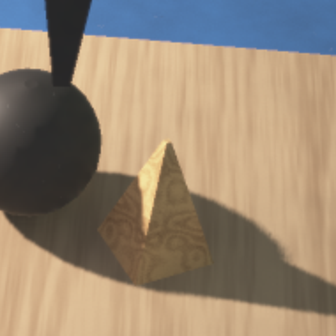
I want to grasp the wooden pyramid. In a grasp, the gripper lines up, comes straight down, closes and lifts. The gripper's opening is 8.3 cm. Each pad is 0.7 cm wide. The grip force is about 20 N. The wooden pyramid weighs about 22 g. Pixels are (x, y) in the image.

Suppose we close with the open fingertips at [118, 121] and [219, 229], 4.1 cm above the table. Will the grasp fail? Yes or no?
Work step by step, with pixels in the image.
Way in: clear.
The fingers overlap it by 2.2 cm from their tips.
Width at the pads: 1.5 cm
Once gripped, the pads press on it about 15° from head-on.
Weight: about 22 g
Center of mass: [158, 219], 0.4 cm horizontally from the middle of where it's gripped
The pads can hold that.
Answer: No
